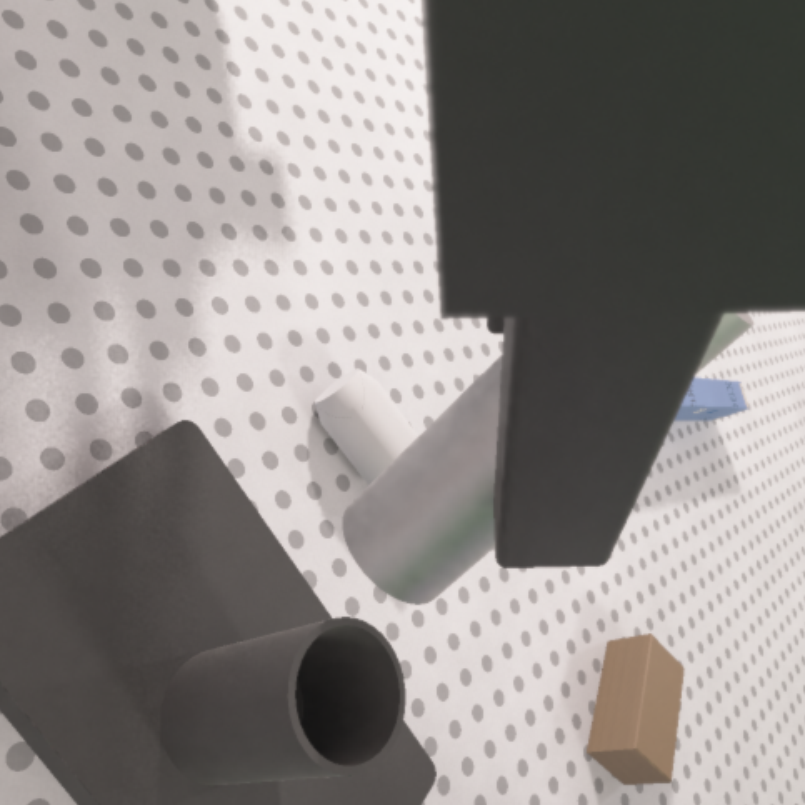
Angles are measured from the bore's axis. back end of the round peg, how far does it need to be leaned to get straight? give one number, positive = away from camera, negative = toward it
-7.3°
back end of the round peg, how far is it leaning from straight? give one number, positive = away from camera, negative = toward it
+7.3°
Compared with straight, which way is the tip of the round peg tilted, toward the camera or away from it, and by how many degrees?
Toward the camera, 7.3°
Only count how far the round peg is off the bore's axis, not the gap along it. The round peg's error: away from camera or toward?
Away from the camera.
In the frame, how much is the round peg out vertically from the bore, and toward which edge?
24 mm, toward the top edge
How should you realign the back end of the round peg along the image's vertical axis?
Tilt it down
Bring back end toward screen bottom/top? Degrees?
Toward screen bottom, 22.1°
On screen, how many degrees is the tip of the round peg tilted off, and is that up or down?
22.1°, down
